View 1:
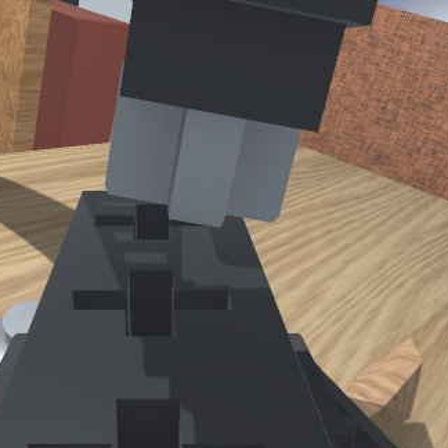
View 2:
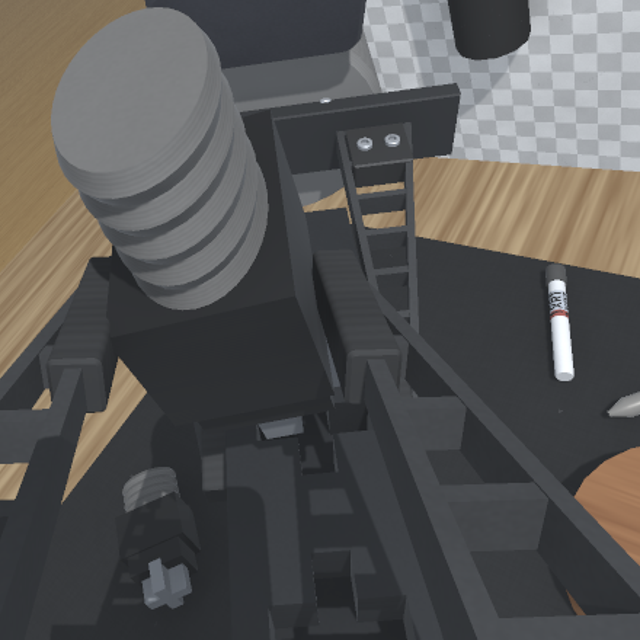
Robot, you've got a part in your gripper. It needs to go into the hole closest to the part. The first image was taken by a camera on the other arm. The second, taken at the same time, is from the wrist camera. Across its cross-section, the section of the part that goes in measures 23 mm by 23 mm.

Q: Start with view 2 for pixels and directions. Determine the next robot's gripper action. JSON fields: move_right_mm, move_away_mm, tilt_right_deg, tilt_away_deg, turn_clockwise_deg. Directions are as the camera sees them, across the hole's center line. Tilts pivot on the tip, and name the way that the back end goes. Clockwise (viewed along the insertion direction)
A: {"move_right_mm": 5.4, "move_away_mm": -0.2, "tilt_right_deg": 10, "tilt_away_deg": 4, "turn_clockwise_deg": 0}
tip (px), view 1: (190, 203)
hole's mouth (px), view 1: (150, 299)
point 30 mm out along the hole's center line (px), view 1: (149, 77)
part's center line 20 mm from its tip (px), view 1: (221, 42)
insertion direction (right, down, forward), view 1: [0.00, 0.88, 0.47]
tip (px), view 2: (280, 382)
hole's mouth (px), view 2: (313, 420)
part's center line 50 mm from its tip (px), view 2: (190, 203)
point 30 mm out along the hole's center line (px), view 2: (304, 328)
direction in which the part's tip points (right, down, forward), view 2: [0.30, 0.60, 0.74]
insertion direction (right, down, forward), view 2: [0.13, 0.68, 0.72]
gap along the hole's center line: 14.2 mm
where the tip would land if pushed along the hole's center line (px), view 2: (286, 421)
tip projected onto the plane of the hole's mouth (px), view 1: (187, 300)
